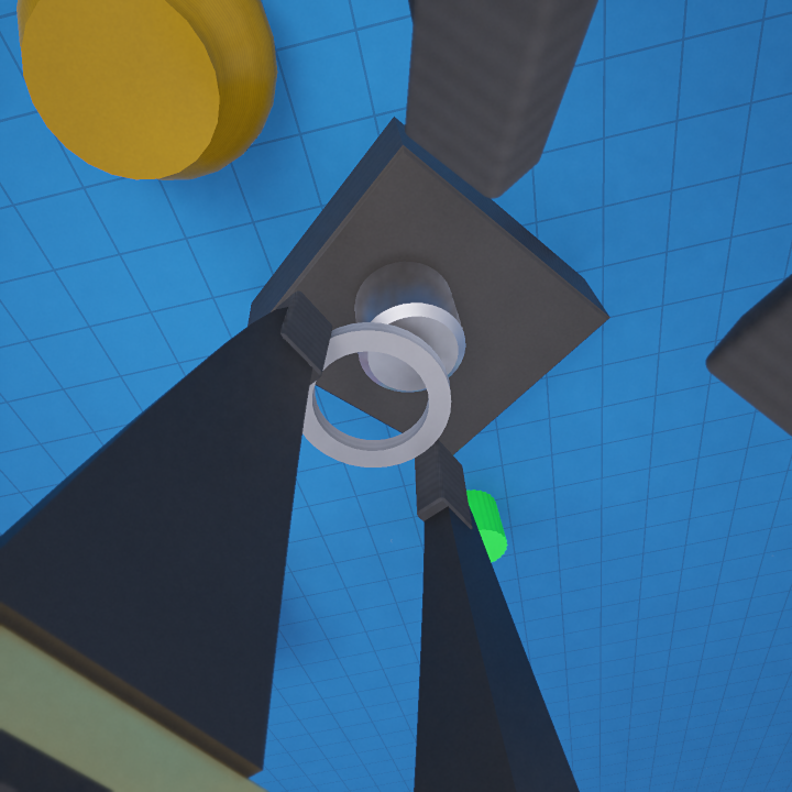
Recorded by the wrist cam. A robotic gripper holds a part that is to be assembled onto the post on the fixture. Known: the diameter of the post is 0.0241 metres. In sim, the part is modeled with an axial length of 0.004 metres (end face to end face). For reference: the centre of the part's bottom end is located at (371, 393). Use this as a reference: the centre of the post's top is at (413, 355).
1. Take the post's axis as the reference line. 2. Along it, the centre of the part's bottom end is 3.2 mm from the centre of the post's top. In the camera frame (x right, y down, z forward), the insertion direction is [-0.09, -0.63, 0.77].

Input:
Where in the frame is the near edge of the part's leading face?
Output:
(361, 322)
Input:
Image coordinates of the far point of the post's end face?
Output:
(417, 390)
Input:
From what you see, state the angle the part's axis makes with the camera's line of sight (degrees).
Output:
31.1
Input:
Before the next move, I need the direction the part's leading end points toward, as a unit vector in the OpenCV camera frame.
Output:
[0.03, -0.52, 0.86]
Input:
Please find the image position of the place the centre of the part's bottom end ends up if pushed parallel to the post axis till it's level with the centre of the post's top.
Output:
(370, 384)
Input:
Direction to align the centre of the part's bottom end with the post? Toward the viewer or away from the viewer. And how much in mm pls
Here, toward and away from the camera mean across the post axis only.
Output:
6.5 mm toward
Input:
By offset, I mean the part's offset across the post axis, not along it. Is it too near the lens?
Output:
No
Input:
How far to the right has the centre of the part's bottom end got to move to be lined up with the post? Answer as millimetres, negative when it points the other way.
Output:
+10.3
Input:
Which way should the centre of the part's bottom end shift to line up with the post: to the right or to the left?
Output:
Right
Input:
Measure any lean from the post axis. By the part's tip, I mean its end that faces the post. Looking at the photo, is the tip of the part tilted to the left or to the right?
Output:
To the right.
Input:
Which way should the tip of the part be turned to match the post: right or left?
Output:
Left
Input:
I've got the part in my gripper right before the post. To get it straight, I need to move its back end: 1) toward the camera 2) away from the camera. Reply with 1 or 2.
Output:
2
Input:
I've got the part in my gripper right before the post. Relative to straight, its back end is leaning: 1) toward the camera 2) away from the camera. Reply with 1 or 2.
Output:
1
